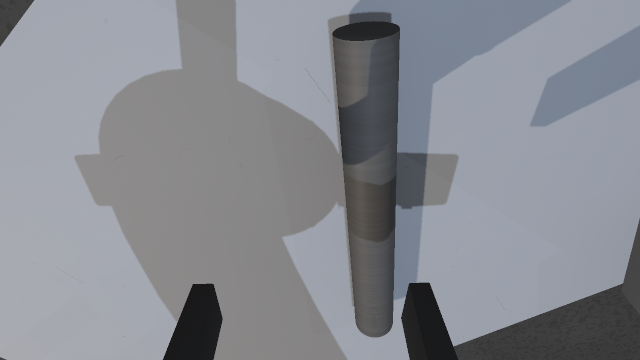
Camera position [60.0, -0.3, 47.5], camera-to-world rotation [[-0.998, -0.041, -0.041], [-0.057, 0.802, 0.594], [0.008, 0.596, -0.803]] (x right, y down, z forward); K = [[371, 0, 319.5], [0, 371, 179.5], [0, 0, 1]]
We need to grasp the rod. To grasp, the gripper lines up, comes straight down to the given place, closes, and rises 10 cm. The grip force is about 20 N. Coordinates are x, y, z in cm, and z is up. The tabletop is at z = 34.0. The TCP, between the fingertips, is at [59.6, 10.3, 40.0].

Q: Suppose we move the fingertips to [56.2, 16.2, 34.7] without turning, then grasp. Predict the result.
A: It's held firmly, and lifts cleanly.
